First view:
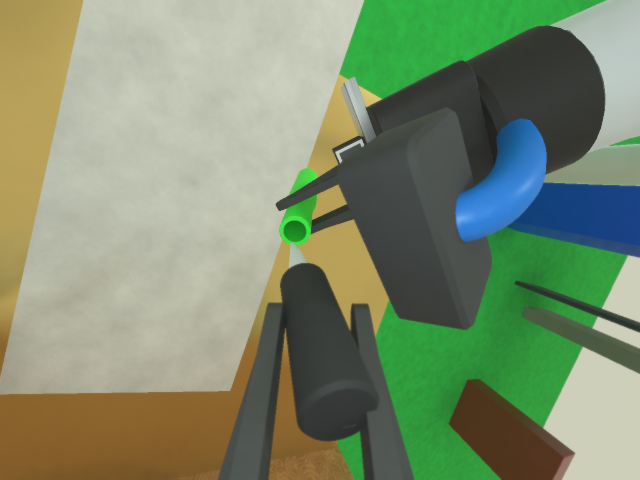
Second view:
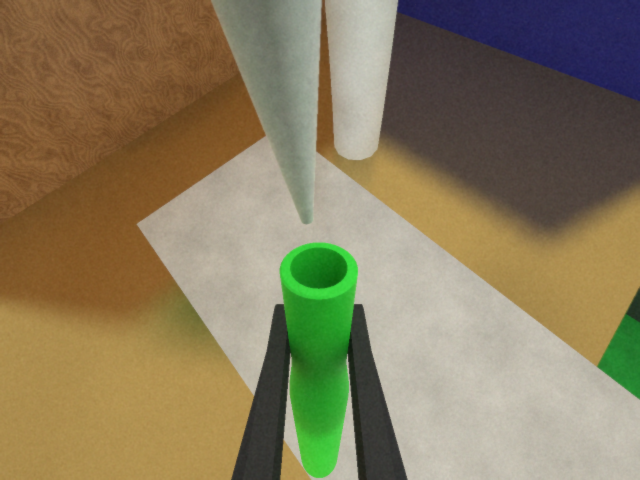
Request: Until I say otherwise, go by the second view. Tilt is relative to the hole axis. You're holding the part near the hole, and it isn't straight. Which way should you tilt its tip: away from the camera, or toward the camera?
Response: toward

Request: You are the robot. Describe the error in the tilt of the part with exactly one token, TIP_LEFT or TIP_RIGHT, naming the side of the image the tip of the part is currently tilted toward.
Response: TIP_RIGHT

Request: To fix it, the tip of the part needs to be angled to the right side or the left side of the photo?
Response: It needs to be angled to the left side.

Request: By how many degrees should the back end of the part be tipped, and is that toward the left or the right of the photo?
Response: 5°, toward the right.

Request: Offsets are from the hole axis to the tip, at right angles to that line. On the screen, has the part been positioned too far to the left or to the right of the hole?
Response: It has been positioned too far to the left.

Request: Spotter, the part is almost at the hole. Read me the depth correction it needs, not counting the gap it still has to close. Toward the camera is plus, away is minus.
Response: +1.2 mm
